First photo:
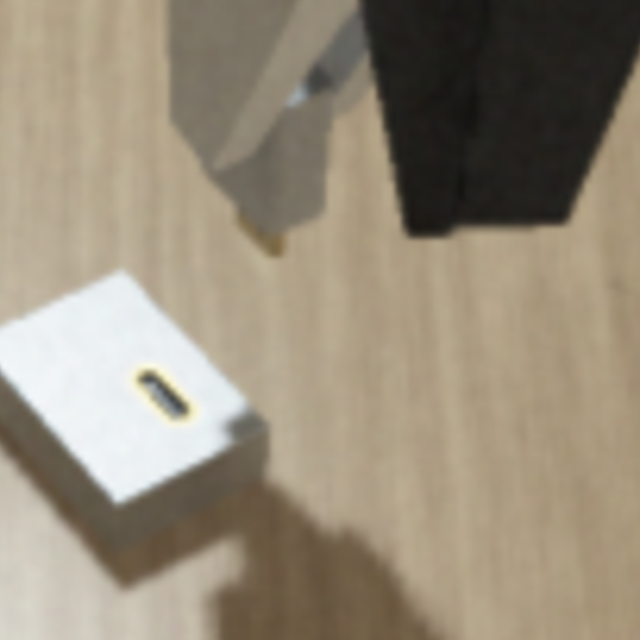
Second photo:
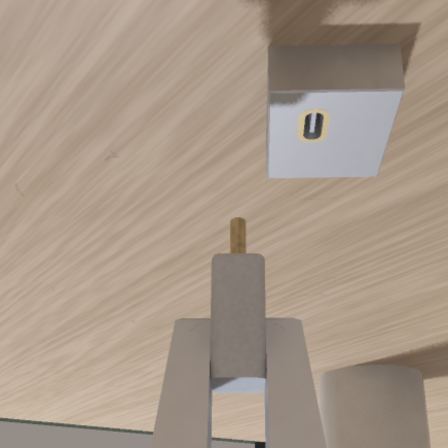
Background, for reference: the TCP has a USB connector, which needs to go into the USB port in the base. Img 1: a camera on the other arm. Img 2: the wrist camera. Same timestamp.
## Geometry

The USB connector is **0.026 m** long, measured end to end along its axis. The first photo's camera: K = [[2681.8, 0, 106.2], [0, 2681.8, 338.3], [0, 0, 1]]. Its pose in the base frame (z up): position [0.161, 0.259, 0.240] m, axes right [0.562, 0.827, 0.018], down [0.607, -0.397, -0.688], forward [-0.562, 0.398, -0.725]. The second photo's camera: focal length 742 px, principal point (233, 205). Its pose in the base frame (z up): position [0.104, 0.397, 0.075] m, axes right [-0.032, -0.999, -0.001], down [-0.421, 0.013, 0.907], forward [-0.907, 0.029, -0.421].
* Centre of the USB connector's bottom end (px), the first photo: (259, 237)
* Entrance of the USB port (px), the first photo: (163, 395)
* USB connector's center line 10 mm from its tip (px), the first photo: (263, 171)
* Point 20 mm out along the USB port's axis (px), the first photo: (169, 274)
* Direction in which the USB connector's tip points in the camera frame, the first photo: [0.00, 0.71, 0.70]
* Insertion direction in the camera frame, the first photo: [-0.02, 0.69, 0.73]
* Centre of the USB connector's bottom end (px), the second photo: (238, 226)
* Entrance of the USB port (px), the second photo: (313, 126)
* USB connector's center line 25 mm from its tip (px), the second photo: (238, 382)
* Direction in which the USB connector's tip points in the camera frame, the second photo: [0.00, -0.92, 0.39]
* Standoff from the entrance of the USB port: 18 mm
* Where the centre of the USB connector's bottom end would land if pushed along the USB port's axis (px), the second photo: (237, 129)
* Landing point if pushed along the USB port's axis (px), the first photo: (250, 347)
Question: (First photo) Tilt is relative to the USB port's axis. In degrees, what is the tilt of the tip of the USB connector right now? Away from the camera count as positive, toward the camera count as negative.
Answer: -1.8°
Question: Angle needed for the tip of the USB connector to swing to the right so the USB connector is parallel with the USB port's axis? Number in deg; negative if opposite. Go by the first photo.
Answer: -1.2
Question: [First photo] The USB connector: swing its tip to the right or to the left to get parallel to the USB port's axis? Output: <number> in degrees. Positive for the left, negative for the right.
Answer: 1.2
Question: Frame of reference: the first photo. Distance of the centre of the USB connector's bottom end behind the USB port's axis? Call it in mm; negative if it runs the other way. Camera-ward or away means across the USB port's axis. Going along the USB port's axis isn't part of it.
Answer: 9
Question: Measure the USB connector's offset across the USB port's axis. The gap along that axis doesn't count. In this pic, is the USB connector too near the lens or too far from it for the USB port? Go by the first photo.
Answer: Too far
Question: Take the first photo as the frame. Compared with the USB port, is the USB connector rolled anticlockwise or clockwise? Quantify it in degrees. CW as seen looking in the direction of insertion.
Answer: Clockwise, 1.4 deg
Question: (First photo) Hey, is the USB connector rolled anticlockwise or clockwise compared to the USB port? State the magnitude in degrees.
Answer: Clockwise, 1.4 deg
